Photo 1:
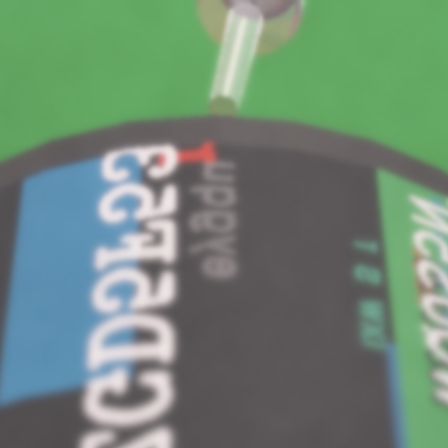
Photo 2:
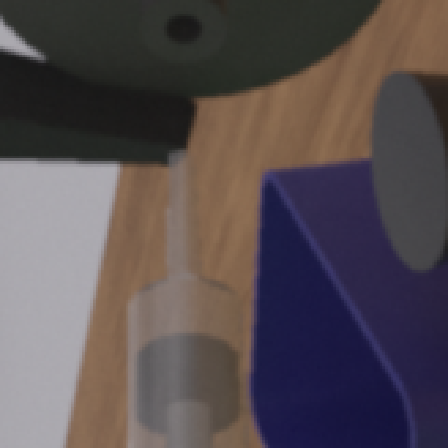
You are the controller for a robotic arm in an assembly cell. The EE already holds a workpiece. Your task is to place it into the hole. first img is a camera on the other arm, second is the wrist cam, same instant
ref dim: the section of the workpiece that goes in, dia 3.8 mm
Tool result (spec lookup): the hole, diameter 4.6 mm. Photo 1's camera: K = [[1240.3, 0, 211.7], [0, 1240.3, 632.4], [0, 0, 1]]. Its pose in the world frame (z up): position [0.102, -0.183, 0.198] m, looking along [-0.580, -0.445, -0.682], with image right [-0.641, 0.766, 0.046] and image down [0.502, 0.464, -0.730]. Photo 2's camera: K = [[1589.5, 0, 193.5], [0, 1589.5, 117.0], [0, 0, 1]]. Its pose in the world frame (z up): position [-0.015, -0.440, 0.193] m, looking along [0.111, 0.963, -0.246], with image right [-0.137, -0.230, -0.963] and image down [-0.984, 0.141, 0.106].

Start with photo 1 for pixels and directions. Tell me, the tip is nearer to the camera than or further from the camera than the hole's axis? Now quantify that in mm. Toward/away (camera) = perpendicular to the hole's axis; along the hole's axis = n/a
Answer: further, 0.1 mm
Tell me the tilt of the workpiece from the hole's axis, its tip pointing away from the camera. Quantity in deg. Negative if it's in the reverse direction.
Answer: -3
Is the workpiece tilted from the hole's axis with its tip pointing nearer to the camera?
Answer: yes
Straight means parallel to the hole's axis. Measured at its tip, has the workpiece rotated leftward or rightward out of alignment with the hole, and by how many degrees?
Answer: Leftward, 9°
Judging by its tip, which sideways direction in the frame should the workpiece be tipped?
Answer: Right
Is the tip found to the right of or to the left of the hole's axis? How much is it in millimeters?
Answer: right, 1.2 mm
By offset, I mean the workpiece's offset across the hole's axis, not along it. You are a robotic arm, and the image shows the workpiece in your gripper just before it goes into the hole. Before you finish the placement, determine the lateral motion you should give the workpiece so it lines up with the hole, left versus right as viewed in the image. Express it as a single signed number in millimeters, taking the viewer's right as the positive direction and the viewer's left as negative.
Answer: -1.2 mm
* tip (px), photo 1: (223, 108)
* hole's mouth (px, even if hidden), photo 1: (212, 257)
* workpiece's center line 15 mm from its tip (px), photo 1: (243, 29)
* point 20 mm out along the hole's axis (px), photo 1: (212, 122)
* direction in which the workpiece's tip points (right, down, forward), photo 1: [-0.15, 0.81, -0.56]
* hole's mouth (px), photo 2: (183, 29)
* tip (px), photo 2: (182, 158)
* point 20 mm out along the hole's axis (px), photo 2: (182, 137)
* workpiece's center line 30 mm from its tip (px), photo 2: (187, 389)
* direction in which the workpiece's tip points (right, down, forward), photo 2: [-0.02, -0.77, 0.64]
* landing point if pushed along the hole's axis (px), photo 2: (183, 36)
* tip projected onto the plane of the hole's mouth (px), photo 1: (224, 258)
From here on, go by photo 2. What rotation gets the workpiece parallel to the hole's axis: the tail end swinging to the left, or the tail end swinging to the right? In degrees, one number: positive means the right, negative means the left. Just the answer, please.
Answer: -1
